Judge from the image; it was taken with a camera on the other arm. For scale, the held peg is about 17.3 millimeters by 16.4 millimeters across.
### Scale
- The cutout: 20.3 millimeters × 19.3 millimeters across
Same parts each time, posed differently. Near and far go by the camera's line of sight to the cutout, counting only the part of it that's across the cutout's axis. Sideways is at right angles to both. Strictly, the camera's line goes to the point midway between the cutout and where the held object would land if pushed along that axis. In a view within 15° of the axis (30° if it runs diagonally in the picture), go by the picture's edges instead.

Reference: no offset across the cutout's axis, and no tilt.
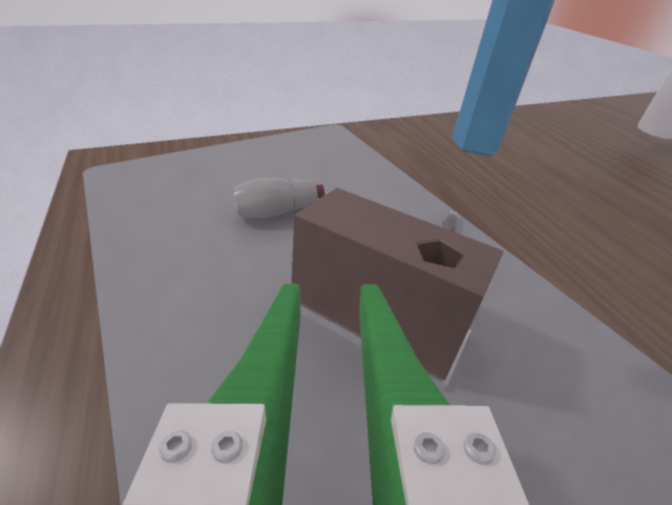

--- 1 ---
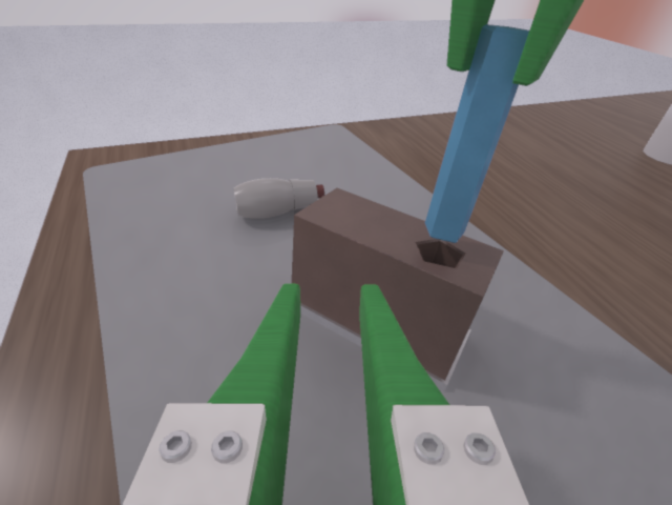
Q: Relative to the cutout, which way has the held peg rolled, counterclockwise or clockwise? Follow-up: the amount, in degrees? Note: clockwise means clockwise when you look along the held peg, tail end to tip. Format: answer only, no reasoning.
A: 3° clockwise
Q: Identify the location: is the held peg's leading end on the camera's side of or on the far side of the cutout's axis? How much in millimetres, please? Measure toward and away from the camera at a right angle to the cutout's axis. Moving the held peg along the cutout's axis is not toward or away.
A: 3.8 mm to the far side
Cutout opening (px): (440, 252)
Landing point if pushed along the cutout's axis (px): (438, 246)
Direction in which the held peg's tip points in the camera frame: [-0.10, 0.80, 0.59]
